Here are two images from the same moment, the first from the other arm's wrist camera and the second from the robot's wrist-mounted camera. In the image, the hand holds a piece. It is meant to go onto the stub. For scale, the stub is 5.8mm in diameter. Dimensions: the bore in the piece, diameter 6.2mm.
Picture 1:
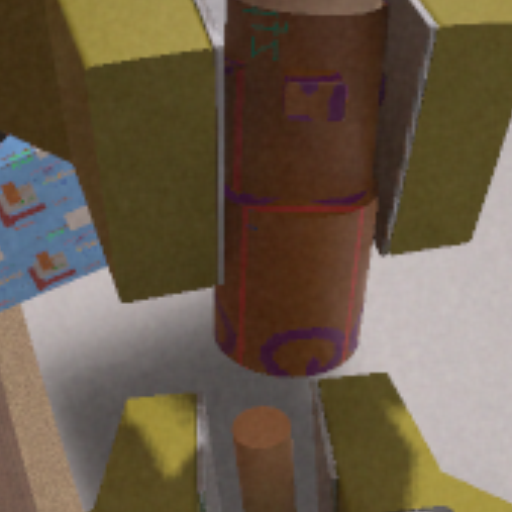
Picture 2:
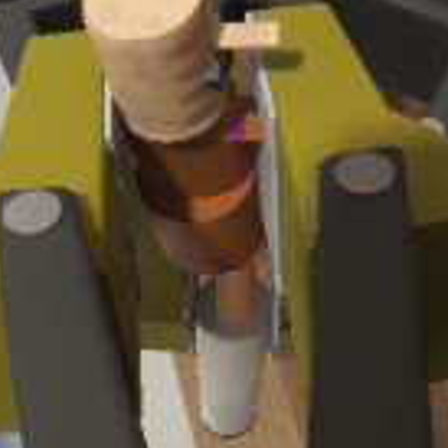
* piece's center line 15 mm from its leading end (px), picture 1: [296, 185]
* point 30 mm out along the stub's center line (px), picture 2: [242, 135]
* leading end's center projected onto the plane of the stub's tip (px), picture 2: [212, 260]
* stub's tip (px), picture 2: [236, 251]
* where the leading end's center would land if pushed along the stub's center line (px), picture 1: [291, 413]
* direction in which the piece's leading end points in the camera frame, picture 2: [0.14, 0.62, 0.78]

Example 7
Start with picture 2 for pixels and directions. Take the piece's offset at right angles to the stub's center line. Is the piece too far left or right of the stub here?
left

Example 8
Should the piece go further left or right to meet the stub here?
right
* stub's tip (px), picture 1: [261, 426]
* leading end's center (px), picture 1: [286, 333]

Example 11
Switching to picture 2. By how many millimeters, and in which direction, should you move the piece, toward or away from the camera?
1.3 mm away from the camera

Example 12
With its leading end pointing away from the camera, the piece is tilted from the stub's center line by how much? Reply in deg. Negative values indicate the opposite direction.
1

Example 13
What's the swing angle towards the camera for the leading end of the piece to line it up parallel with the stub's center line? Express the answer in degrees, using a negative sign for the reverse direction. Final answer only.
1
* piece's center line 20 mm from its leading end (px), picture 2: [188, 148]
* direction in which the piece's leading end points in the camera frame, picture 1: [-0.03, 0.78, 0.63]
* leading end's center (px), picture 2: [212, 226]

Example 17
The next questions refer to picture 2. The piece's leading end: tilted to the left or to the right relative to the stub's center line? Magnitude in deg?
7° right

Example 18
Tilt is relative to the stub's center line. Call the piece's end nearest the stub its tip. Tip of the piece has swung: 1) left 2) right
2

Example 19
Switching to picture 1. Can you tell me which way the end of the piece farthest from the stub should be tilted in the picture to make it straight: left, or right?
Left

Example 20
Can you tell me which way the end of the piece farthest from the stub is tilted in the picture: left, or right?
Right
